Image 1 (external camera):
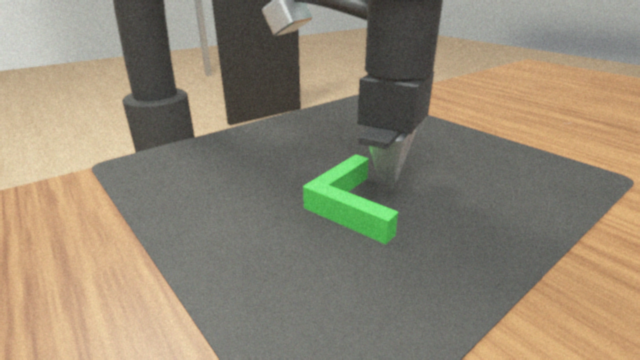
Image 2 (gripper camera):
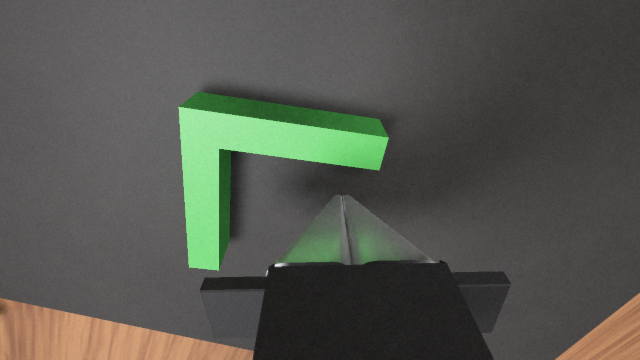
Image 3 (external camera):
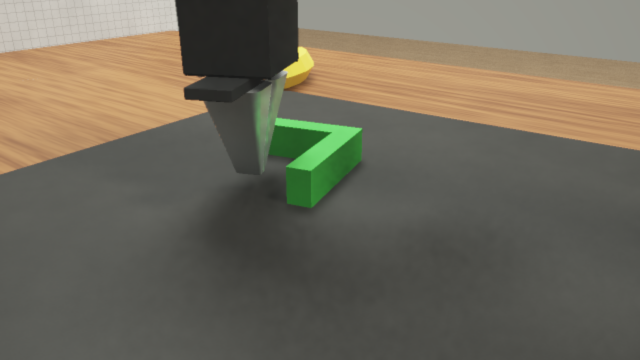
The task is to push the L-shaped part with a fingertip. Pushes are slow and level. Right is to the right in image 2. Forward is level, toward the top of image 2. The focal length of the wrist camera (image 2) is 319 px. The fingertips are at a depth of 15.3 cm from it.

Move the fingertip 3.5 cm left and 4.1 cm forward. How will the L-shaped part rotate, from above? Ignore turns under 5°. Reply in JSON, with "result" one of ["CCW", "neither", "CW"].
{"result": "CCW"}
